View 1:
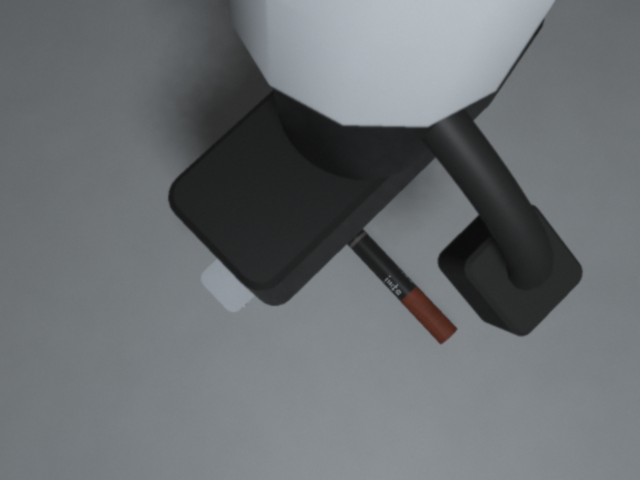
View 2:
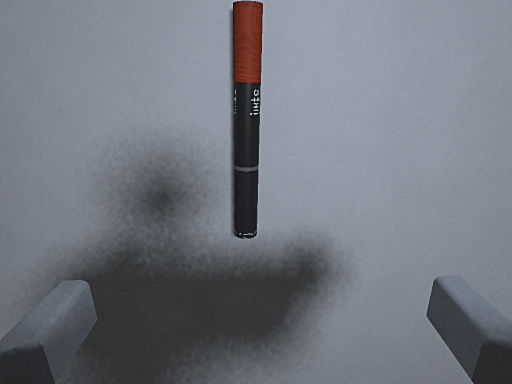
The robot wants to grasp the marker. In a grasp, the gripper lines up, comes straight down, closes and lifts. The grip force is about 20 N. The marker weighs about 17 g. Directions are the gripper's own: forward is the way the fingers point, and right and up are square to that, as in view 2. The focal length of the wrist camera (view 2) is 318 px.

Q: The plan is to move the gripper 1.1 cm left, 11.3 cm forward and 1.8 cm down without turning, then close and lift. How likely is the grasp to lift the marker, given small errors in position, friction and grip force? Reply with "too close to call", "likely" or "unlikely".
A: too close to call
